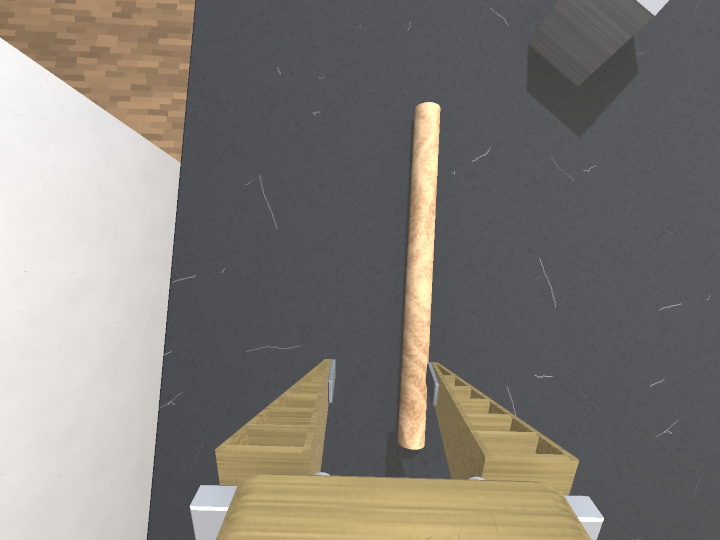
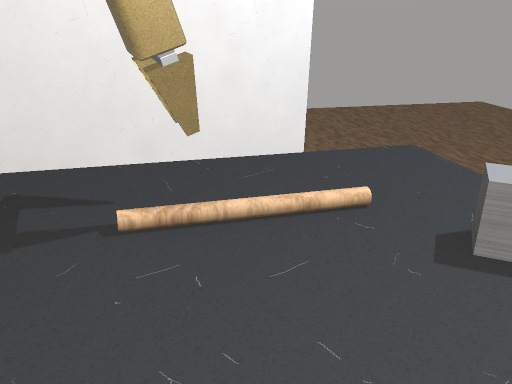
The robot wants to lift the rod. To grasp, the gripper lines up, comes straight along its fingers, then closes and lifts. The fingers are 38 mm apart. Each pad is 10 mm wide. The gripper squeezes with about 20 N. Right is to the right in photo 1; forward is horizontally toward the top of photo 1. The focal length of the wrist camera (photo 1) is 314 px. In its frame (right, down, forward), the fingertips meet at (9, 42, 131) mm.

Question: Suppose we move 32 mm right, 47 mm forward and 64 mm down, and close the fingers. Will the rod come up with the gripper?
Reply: Yes

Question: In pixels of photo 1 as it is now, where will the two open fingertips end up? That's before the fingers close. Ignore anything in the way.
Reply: (394, 266) and (454, 268)

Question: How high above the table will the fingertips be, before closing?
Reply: 6 mm

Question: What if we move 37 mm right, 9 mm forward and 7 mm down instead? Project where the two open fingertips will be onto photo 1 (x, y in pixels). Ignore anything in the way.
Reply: (420, 343) and (505, 346)

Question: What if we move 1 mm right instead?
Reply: (338, 369) and (428, 371)

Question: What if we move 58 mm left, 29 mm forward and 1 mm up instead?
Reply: (195, 299) and (286, 301)

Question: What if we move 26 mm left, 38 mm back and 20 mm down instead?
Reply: (283, 438) and (363, 441)

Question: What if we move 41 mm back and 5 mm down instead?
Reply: (335, 463) and (424, 466)

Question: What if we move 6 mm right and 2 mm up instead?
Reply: (349, 370) and (441, 373)

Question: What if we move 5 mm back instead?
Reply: (335, 381) and (426, 384)
